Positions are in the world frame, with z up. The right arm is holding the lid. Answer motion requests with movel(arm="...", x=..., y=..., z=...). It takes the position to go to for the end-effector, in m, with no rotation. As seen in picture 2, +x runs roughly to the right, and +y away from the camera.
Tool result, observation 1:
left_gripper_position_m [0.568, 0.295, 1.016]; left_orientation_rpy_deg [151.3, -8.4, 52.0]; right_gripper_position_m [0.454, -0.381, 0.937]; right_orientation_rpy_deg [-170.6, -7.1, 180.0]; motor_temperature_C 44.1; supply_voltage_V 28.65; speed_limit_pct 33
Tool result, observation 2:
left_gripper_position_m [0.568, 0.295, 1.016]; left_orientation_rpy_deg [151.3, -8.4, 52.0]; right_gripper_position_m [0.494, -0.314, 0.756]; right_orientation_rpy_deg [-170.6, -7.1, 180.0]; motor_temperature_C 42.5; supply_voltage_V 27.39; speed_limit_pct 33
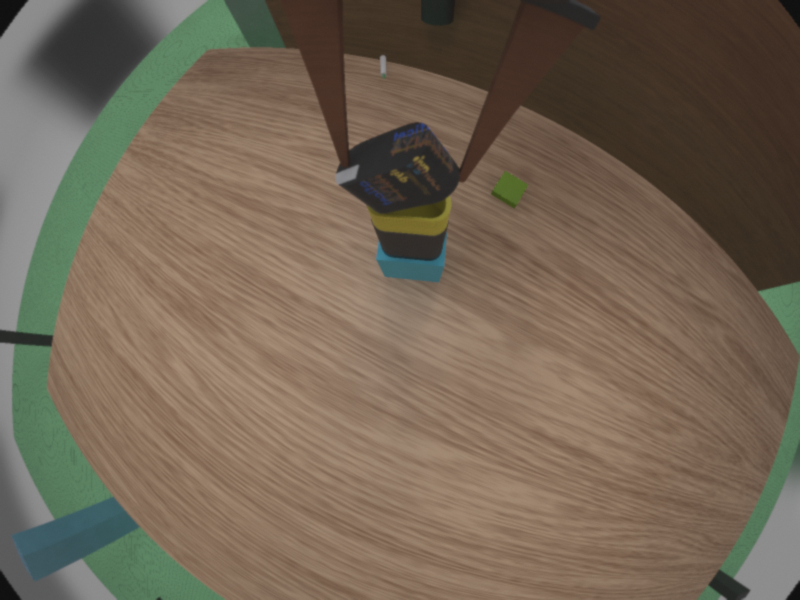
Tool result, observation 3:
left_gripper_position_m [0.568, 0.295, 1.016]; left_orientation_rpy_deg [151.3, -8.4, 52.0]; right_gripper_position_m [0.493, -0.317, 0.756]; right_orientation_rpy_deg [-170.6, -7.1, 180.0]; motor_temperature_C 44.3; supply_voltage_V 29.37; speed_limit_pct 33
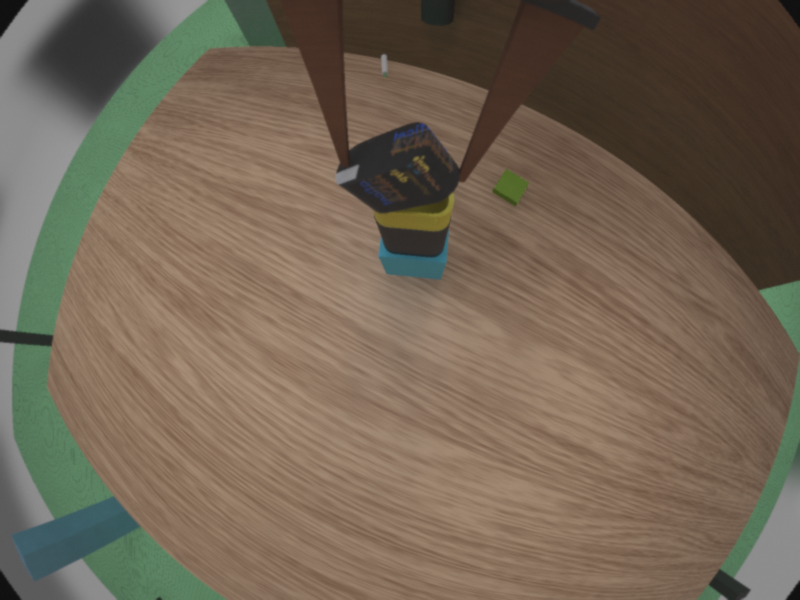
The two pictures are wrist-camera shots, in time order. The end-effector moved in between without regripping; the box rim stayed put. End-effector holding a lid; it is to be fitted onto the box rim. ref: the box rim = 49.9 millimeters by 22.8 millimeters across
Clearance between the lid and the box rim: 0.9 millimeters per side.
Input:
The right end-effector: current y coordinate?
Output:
-0.317 m
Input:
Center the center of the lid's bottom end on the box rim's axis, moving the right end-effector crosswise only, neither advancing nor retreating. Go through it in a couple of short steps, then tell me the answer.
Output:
Now at [0.493, -0.317, 0.756]
Move by [-0.001, 0.003, 0.000]
x: 0.493 - 0.001 = 0.492
y: -0.317 + 0.003 = -0.314
z: 0.756 + 0.000 = 0.756
=> movel(arm="right", x=0.492, y=-0.314, z=0.756)
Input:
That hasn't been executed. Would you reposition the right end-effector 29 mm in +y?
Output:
movel(arm="right", x=0.493, y=-0.288, z=0.756)
